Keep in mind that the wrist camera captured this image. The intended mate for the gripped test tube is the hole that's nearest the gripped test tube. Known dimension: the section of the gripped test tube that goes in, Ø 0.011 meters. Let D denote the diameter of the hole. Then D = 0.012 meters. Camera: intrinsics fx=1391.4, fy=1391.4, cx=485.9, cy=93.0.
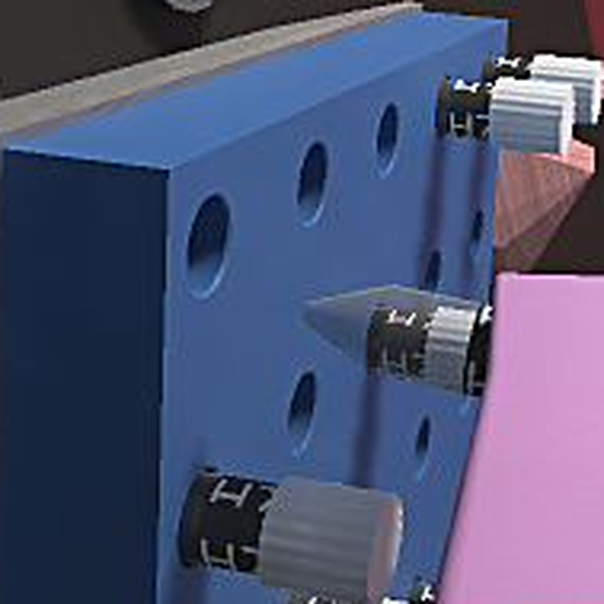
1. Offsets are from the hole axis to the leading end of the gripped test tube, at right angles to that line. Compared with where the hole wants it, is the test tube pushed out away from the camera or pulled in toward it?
Pushed out
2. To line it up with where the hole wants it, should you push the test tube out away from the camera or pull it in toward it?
Pull in
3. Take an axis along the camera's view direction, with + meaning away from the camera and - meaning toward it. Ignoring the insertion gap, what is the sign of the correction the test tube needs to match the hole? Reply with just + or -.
-
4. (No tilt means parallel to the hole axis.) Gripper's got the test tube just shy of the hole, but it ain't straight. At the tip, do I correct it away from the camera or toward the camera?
Away
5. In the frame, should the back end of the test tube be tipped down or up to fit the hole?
up
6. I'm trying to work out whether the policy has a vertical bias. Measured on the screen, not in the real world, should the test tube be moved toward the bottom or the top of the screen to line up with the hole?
Top
